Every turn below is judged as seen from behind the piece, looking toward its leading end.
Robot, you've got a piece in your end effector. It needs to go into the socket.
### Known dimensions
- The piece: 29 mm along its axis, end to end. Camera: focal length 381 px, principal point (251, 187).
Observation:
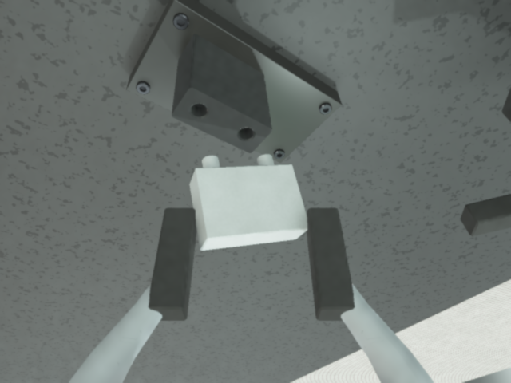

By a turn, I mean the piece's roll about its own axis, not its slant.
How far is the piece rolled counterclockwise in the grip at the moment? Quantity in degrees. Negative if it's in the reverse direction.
-18
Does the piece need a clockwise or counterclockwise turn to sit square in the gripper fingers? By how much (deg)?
counterclockwise, 18°
